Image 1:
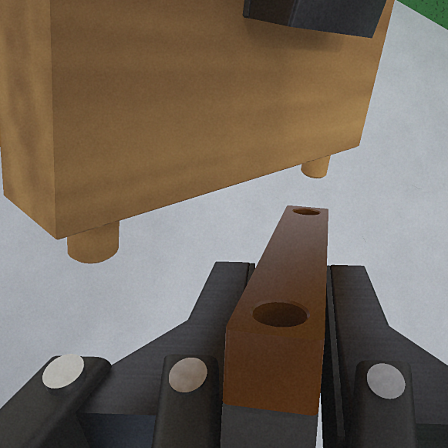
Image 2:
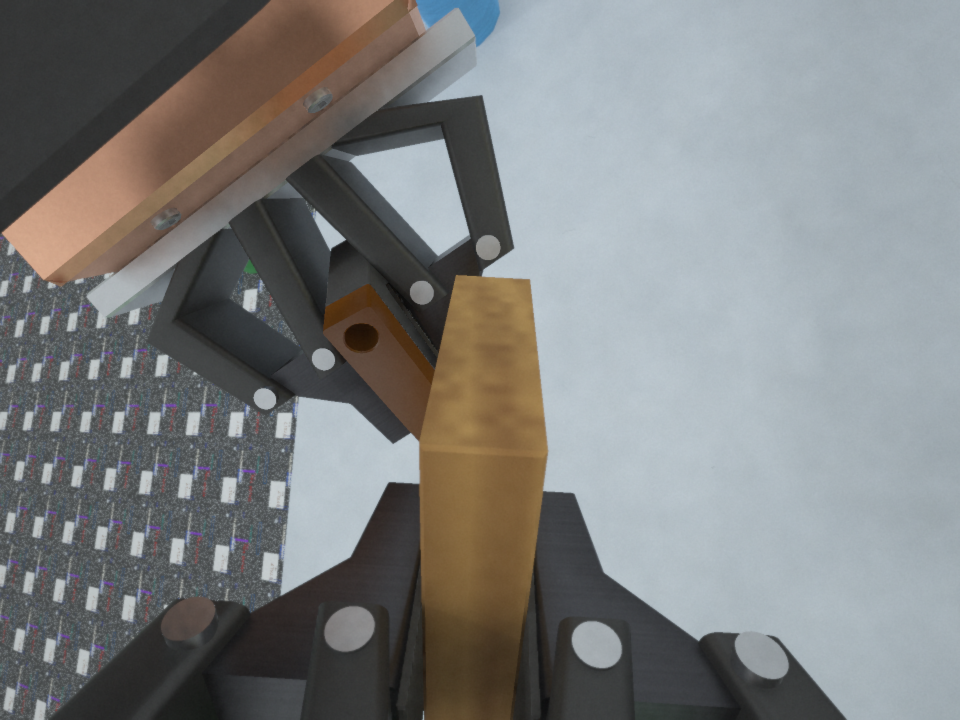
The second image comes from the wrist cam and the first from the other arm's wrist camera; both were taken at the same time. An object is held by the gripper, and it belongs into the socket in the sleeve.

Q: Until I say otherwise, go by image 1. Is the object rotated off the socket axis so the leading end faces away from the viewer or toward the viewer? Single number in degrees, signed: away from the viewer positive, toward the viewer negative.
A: +13
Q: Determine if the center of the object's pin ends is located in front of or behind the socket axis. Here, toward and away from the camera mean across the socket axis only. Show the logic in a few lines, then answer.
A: Image 1: leading end at (233, 203), socket at (297, 244)
Image 2: leading end at (485, 417), socket at (430, 421)
Let g be the gap along the axis, d the offset away from image 1's camera, and s the offset to the right in image 1
s ≈ -10.8 mm
In image 1 it looks 5.8 mm out along the axis: 0.95 g + 0.3 d + 0.02 s = 5.8
In image 2 it looks 10.1 mm across the axis (right is positive): 0.52 d - 0.85 s = 10.1
Solving: g = 5.8 mm, d = 1.8 mm
Final answer: Behind
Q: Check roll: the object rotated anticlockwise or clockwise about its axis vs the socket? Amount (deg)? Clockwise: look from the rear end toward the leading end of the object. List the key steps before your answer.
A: Across its leading end, its midline runs from (222, 197) to (245, 209)
Matched to the socket, that would run from (217, 199) to (249, 206)
So it's rolled about 29° clockwise
Final answer: 29° clockwise
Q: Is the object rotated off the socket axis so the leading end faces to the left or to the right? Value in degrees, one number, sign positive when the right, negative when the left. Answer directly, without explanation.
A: -6
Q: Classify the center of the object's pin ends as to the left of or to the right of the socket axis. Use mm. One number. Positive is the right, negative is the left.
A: -10.8
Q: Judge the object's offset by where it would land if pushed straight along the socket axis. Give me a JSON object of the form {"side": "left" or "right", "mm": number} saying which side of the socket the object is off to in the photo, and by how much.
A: {"side": "left", "mm": 10.8}
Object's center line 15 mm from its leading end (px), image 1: (246, 113)
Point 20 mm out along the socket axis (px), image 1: (306, 119)
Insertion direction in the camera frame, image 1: [-0.06, 0.99, 0.13]
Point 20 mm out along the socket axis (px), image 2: (442, 502)
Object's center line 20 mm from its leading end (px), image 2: (480, 493)
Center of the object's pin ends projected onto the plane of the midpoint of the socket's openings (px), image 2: (479, 397)
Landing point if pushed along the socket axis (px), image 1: (231, 237)
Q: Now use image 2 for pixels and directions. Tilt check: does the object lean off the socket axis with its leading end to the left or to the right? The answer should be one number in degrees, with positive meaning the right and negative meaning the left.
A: +11
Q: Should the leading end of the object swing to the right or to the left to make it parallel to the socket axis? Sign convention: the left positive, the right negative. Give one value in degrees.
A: +11
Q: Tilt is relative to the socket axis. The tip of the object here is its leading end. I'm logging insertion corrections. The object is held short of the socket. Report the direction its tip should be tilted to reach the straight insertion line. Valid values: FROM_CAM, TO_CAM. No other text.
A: TO_CAM
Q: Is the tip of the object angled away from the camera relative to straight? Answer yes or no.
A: yes
